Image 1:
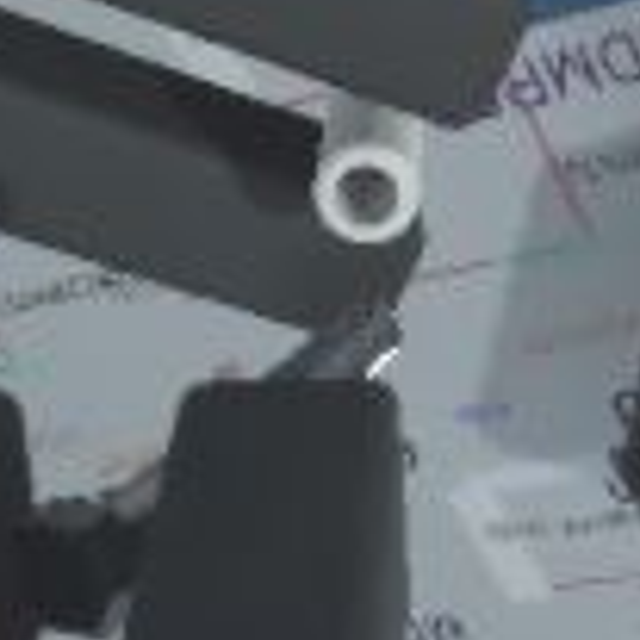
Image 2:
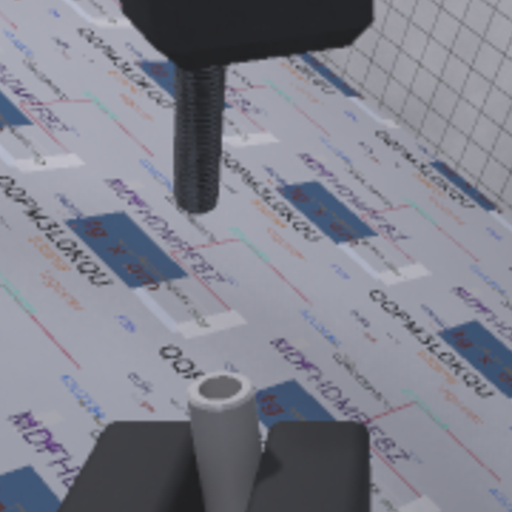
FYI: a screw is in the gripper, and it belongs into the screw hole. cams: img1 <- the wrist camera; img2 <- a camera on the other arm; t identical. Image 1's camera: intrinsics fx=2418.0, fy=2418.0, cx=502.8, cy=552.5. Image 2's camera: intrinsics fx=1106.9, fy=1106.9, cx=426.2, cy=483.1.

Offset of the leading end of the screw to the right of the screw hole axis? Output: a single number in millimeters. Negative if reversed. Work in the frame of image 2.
+0.3

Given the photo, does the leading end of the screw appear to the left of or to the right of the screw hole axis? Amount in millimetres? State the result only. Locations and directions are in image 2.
0.3 mm right

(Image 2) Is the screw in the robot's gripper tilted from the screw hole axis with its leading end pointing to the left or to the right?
left

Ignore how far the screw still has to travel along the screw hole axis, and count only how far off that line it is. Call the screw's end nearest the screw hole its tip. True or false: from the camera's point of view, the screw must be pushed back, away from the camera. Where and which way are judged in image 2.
False

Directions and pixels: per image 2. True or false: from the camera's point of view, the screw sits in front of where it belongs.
False

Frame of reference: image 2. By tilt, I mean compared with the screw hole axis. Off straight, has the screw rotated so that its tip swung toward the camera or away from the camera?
Away from the camera

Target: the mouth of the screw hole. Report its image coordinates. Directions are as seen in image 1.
(365, 196)

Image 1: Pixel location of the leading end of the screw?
(375, 329)

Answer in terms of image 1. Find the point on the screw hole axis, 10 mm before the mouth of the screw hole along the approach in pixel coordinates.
(358, 257)

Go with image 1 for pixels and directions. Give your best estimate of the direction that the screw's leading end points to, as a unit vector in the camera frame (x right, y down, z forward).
[0.45, -0.47, 0.76]

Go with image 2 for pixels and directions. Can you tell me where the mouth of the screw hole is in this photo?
(220, 387)

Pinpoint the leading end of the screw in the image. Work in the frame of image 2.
(196, 198)

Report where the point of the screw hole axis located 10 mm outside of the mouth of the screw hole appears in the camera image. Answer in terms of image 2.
(207, 298)

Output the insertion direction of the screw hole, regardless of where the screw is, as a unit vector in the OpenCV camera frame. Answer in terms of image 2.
[0.00, 0.78, 0.63]

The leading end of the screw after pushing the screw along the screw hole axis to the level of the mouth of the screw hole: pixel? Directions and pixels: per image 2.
(221, 379)

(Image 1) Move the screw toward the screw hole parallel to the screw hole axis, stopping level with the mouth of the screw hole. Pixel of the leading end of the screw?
(387, 204)

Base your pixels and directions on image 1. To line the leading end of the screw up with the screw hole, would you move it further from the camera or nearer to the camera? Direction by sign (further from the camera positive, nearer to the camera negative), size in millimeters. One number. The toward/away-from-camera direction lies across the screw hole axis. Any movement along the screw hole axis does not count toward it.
-0.4
